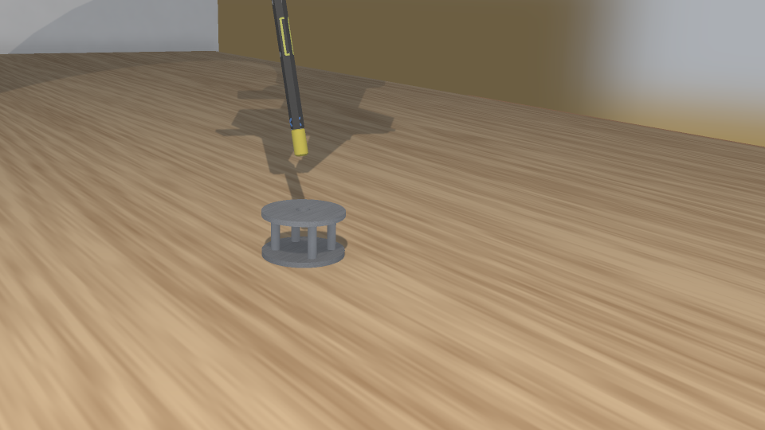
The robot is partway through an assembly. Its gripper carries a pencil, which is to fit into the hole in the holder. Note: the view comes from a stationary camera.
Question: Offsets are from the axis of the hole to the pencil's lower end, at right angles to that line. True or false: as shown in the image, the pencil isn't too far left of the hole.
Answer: False

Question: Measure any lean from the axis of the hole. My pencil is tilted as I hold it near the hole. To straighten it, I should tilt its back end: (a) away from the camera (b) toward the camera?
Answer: b

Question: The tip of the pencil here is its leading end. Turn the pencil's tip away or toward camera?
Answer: away

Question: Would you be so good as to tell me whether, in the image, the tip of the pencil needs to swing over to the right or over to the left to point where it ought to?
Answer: It needs to swing 8.9° over to the left.
